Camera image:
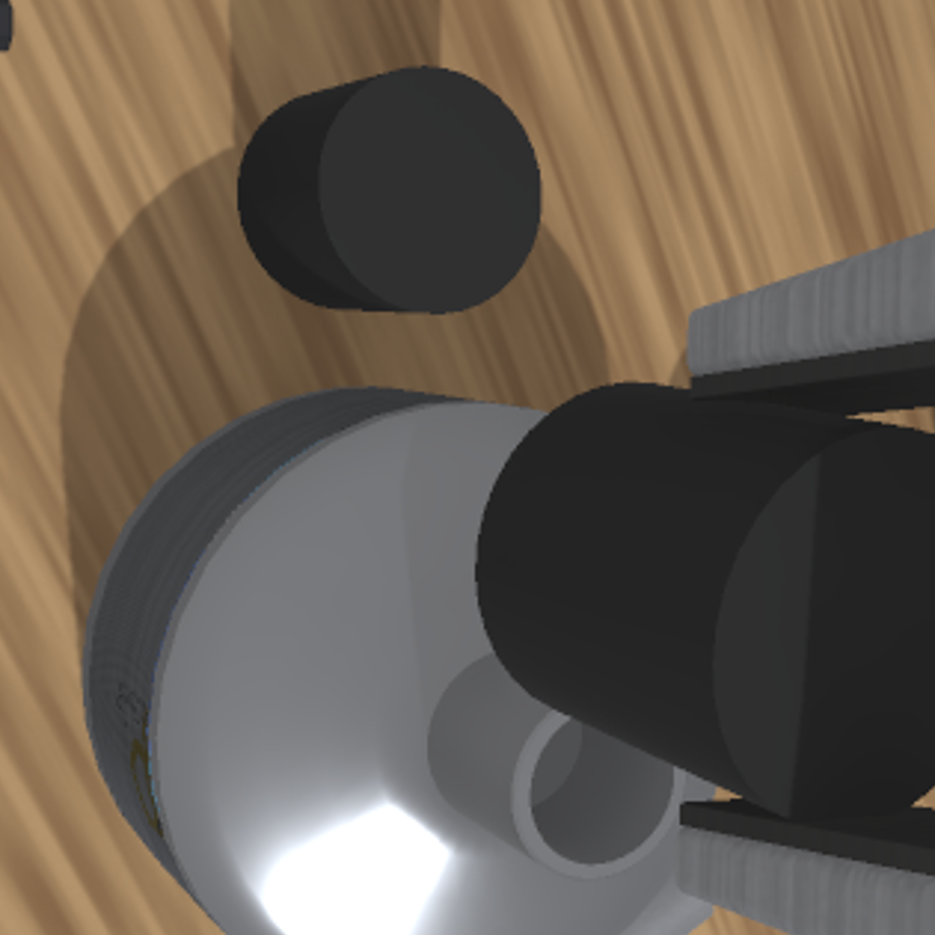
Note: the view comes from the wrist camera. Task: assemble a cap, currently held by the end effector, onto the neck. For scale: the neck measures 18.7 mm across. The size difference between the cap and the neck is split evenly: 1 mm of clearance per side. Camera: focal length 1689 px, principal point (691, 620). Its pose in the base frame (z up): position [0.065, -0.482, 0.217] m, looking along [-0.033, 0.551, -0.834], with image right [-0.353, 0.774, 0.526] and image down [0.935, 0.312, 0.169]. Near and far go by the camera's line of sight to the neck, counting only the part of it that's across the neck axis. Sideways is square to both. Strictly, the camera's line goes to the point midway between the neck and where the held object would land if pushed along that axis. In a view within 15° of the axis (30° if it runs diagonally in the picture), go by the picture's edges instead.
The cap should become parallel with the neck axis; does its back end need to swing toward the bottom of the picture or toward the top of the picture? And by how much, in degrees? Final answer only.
0 deg
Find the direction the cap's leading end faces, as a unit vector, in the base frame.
[-0.01, -0.10, -1.00]
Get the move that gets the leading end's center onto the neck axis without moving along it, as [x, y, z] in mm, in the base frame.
[18.9, 22.6, 0.0]
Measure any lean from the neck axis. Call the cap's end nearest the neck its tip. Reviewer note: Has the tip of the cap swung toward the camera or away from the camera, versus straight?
The tip has swung 6° toward the camera.
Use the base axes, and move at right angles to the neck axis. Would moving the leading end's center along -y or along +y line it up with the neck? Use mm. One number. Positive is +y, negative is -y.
+22.6
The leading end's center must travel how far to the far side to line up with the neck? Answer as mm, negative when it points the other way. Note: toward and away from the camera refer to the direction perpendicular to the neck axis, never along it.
+23.3
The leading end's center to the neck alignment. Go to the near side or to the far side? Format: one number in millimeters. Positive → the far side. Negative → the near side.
+23.3
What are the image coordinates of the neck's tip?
(604, 785)
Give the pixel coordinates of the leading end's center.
(622, 552)
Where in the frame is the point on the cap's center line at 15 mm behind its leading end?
(751, 592)
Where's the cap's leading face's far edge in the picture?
(739, 608)
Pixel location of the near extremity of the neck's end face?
(522, 755)
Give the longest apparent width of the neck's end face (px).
202
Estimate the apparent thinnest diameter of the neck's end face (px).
168
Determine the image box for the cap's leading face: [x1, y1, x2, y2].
[474, 381, 755, 717]
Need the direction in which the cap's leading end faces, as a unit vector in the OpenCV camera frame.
[-0.60, -0.21, 0.78]
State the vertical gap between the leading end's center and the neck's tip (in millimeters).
26.5
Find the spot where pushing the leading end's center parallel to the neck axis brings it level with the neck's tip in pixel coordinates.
(470, 510)
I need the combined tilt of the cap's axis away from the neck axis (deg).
6
